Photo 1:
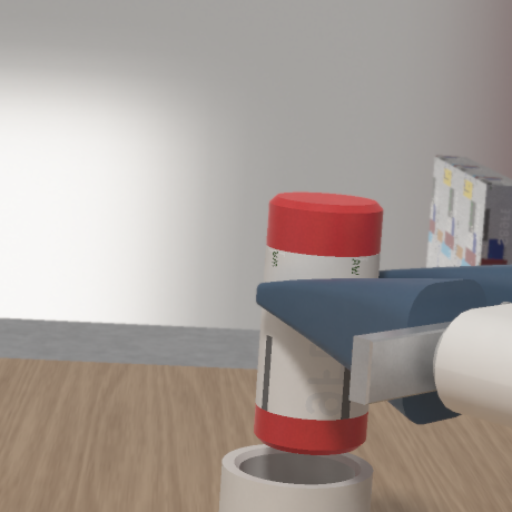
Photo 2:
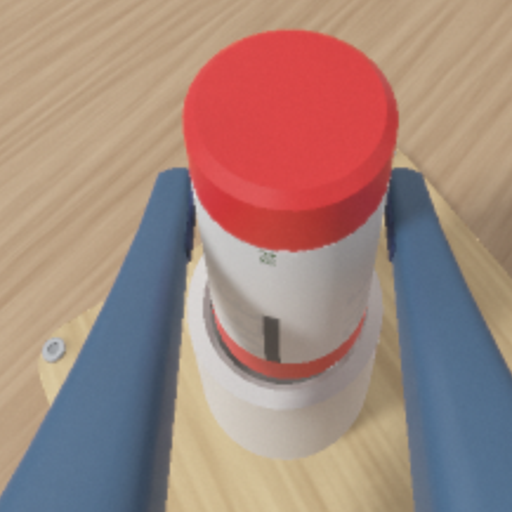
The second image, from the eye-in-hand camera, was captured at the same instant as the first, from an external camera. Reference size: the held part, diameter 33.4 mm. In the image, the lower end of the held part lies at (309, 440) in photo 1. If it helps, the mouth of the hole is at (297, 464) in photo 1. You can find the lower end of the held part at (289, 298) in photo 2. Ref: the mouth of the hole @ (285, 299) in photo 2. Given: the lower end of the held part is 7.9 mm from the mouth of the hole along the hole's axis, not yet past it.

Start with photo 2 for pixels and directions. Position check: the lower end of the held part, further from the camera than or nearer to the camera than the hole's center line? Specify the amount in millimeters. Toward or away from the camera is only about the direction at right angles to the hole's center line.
3 mm nearer
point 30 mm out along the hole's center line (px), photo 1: (304, 366)
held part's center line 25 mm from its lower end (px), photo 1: (315, 358)
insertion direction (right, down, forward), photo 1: [-0.07, 0.99, 0.10]
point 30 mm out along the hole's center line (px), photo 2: (284, 237)
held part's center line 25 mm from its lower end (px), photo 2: (290, 246)
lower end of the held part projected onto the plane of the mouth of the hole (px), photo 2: (289, 313)
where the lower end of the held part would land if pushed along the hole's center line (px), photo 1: (307, 466)
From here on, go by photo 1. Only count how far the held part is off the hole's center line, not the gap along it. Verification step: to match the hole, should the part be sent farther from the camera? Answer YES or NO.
YES
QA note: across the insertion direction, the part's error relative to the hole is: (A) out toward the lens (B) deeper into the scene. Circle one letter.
A
